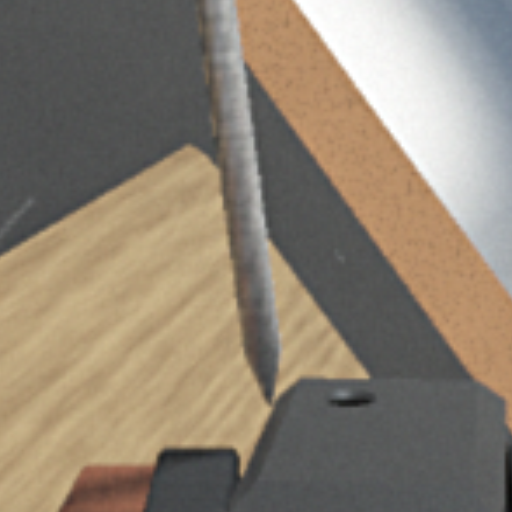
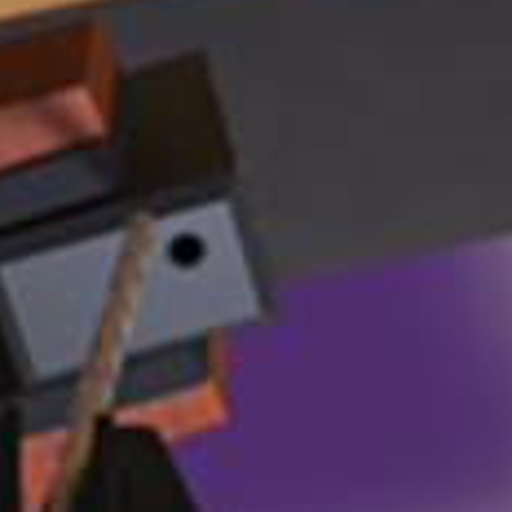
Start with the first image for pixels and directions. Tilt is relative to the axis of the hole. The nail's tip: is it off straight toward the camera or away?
Away, by 8°.

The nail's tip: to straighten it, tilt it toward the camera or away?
Toward, by 8°.

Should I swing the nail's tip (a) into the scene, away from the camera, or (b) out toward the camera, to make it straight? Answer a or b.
b

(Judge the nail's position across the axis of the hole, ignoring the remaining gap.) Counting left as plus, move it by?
-5.8 mm

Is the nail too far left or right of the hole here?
left

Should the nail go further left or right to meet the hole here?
right

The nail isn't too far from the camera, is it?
No, it isn't.

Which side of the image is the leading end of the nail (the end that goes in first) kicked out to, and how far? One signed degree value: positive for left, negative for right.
-6°
